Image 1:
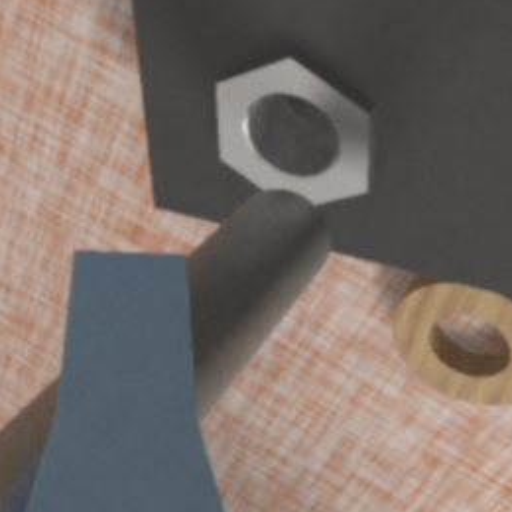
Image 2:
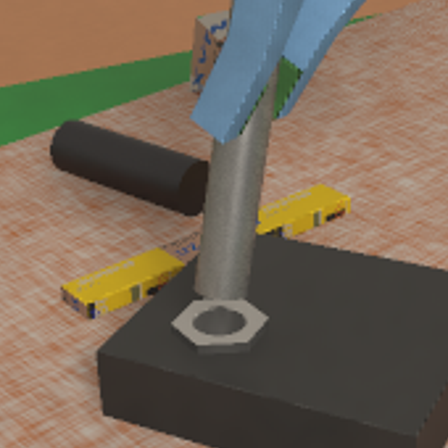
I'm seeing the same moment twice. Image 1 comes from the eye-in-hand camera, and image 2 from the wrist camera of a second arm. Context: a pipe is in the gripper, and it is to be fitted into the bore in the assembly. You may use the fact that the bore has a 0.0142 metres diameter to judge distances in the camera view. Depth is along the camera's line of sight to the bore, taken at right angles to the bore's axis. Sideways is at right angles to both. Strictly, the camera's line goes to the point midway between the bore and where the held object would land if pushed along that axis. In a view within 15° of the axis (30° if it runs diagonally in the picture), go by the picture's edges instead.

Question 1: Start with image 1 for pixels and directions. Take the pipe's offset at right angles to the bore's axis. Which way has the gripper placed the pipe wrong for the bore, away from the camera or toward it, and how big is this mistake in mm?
Away from the camera, 4.1 mm.
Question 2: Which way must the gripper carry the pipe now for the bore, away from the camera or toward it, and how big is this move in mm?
Toward the camera, 4.1 mm.
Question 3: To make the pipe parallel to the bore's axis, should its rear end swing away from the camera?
Yes
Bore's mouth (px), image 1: [291, 137]
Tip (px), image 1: [282, 236]
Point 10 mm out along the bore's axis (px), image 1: [264, 177]
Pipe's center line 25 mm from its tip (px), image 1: [212, 312]
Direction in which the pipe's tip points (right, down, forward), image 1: [0.38, -0.30, 0.87]
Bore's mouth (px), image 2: [219, 320]
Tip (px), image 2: [220, 291]
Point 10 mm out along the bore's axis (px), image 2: [218, 289]
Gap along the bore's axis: 13.6 mm
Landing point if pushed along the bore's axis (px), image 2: [222, 335]
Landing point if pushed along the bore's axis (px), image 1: [317, 180]
